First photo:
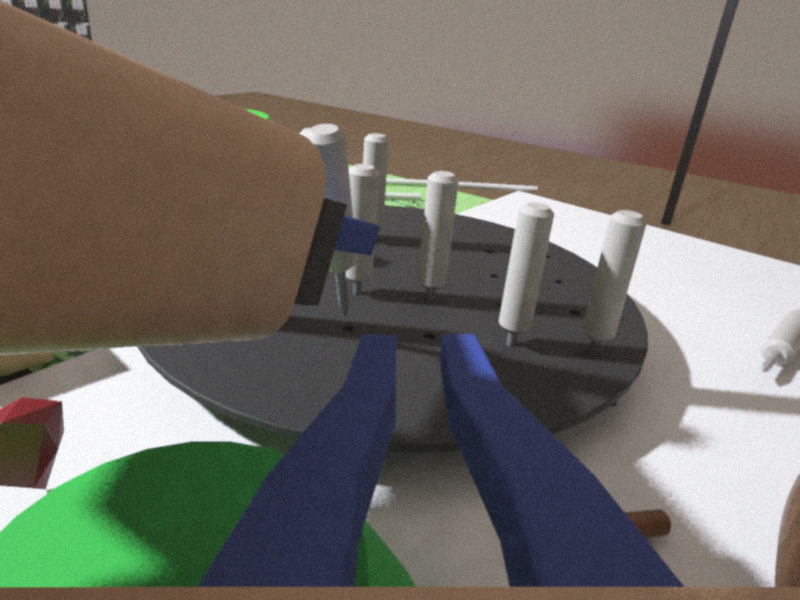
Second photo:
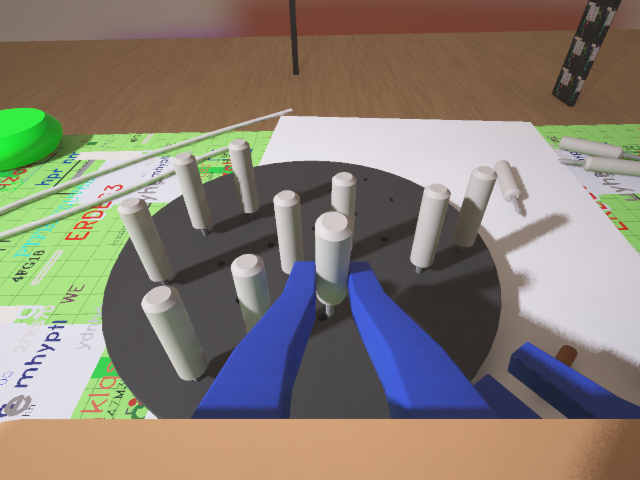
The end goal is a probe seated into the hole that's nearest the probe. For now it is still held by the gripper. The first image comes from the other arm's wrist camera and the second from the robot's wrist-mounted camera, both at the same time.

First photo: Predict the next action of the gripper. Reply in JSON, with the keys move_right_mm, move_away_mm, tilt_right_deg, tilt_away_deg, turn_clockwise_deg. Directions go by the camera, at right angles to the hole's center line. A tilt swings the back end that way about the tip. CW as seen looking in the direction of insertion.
{"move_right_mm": 1.2, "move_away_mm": 7.4, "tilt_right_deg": 7, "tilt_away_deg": 11, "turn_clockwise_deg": 0}
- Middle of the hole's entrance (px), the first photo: [348, 328]
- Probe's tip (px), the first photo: [345, 316]
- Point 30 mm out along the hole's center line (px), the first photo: [351, 253]
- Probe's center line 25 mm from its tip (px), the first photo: [338, 257]
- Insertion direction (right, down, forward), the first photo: [-0.08, 0.89, 0.45]
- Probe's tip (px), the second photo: [329, 316]
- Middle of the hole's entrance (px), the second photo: [322, 317]
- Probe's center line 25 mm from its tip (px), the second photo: [331, 290]
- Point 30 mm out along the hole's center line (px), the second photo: [321, 274]
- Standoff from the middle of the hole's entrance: 9 mm
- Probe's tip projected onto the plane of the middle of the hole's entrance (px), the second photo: [329, 328]
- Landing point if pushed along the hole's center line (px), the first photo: [344, 338]
